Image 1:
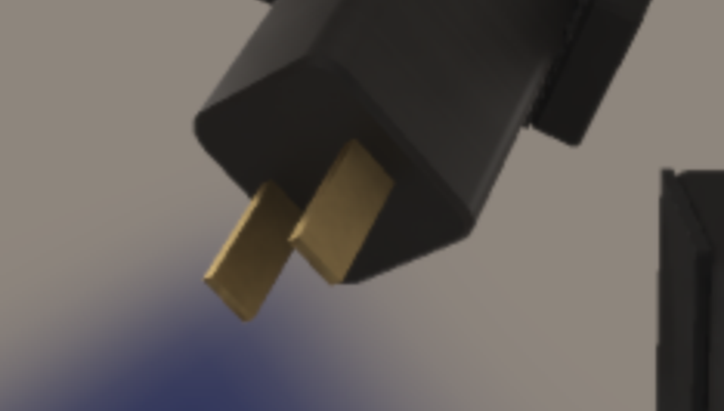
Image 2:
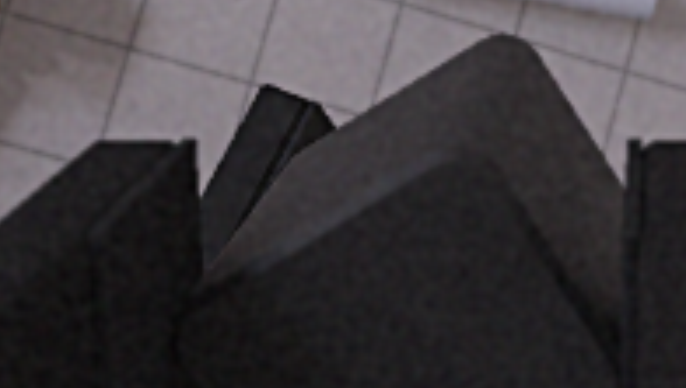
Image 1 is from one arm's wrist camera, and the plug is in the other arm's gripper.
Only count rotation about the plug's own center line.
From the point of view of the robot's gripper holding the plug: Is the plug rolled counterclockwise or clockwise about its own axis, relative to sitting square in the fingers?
Counterclockwise
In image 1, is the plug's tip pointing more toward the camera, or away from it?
Toward
